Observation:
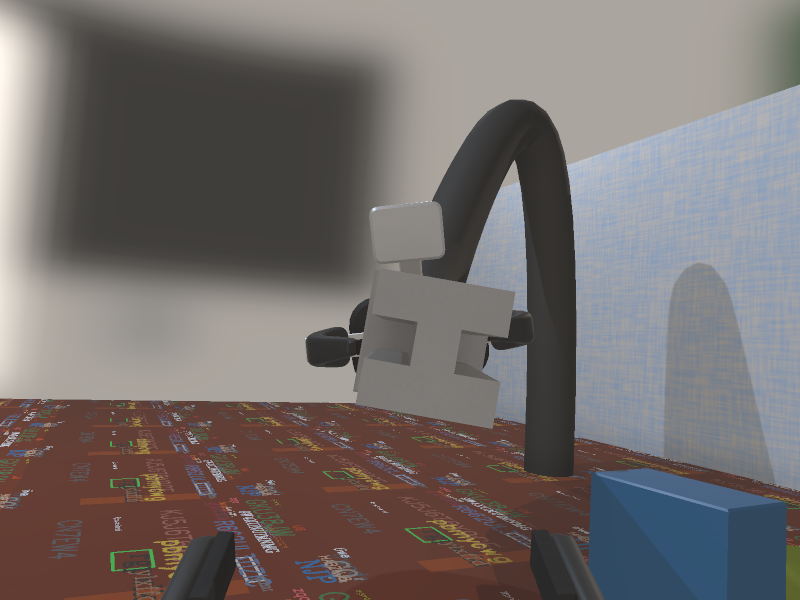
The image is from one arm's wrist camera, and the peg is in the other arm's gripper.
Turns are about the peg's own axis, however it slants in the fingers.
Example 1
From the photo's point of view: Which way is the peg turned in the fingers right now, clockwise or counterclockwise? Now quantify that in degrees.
Clockwise, 16°
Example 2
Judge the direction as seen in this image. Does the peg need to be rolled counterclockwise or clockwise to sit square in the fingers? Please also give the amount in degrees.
Counterclockwise, 16°
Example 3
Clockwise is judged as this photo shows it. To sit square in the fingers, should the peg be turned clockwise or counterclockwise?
Counterclockwise
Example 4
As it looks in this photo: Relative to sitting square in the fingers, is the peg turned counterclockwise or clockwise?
Clockwise
